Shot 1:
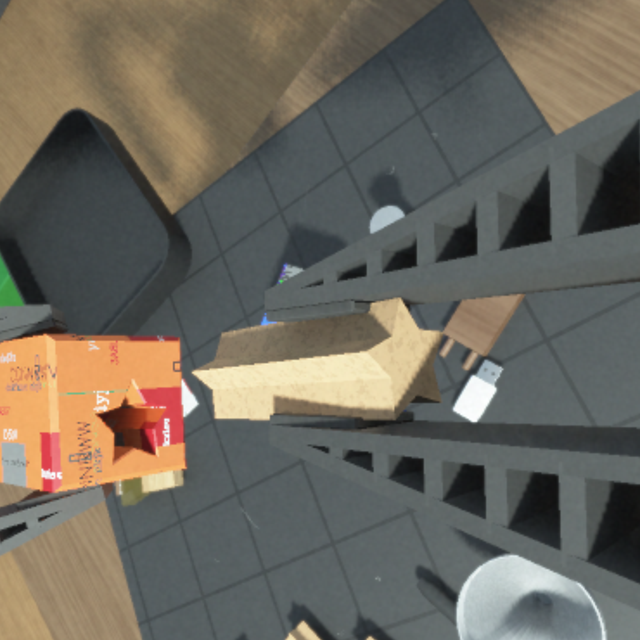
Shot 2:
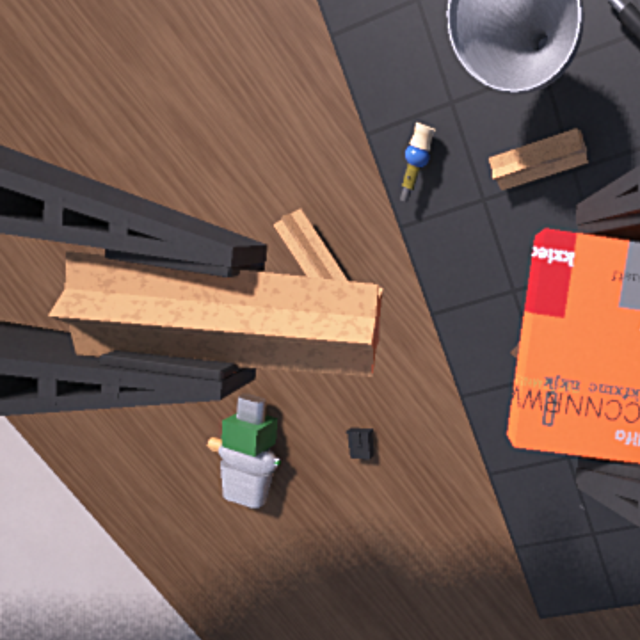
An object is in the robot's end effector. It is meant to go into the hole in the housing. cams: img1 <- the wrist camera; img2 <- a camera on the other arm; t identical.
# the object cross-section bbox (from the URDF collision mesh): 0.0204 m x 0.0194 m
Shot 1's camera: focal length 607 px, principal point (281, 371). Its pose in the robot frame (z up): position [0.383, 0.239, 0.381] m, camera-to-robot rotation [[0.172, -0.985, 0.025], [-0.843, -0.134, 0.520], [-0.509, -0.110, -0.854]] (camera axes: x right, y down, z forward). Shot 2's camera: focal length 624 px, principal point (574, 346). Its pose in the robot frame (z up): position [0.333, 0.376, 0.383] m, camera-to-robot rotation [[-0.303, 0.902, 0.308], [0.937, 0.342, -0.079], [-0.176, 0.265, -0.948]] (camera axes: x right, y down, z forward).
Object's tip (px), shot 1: (230, 377)
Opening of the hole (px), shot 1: (134, 424)
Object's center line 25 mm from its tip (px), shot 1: (297, 371)
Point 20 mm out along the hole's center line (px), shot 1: (181, 425)
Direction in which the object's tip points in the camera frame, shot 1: [-0.62, 0.06, 0.78]
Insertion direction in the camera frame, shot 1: [-0.73, 0.04, 0.68]
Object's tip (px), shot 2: (376, 326)
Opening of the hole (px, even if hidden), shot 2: (527, 299)
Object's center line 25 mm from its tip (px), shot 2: (249, 315)
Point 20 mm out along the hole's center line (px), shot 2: (428, 284)
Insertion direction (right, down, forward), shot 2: [0.99, 0.14, 0.08]
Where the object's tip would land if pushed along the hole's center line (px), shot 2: (520, 346)
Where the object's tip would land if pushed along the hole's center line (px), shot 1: (154, 381)

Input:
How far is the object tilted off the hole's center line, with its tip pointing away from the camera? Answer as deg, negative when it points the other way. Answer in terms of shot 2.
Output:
9

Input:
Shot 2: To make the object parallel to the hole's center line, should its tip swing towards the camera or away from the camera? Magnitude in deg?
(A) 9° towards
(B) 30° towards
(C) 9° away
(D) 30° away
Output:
A

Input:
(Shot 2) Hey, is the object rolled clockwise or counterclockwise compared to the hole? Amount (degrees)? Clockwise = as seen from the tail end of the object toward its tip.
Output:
9° counterclockwise

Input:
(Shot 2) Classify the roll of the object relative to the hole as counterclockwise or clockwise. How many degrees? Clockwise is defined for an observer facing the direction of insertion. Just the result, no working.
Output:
9° counterclockwise

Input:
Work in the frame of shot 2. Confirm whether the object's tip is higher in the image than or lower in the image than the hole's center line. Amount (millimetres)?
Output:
10 mm lower

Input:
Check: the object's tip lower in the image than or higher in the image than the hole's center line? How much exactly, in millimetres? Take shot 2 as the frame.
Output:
10 mm lower

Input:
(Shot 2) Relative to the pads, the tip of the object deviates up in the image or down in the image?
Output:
Up

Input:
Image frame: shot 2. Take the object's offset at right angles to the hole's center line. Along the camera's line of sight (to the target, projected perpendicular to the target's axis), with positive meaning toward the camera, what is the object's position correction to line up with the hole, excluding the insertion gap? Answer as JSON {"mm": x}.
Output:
{"mm": 8}

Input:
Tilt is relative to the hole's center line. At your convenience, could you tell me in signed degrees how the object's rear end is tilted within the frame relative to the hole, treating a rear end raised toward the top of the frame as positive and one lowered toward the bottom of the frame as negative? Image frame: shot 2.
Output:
-3°
